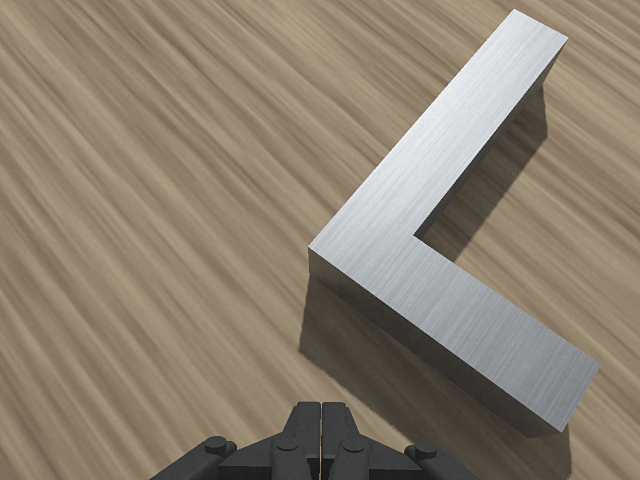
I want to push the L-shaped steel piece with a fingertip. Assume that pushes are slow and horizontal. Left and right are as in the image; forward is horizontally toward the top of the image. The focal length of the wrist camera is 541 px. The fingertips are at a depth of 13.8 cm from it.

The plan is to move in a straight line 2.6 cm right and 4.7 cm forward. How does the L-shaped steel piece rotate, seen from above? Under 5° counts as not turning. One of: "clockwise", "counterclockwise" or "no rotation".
no rotation
